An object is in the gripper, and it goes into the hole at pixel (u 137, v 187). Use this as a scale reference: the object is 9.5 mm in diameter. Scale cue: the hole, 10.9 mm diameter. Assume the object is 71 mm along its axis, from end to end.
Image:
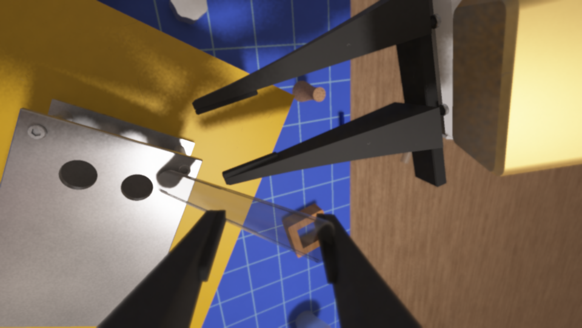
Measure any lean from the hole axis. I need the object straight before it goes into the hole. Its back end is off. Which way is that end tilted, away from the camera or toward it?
Toward the camera.

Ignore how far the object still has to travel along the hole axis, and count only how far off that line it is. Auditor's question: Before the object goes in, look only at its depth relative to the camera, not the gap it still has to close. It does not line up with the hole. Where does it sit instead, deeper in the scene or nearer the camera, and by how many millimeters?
Nearer the camera, 3.2 mm

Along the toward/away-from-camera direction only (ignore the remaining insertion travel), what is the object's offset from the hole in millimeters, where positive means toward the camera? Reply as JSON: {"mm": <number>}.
{"mm": 3.2}

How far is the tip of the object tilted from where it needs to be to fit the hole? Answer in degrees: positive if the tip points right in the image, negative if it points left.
-25.0°

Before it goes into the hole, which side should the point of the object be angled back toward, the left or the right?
It should be angled back toward the right.

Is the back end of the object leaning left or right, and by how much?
Right, 25.0°

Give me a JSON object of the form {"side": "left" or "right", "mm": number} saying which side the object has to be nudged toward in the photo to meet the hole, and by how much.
{"side": "left", "mm": 10.6}

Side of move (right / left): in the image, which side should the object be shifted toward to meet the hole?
Left

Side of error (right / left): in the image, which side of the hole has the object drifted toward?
Right
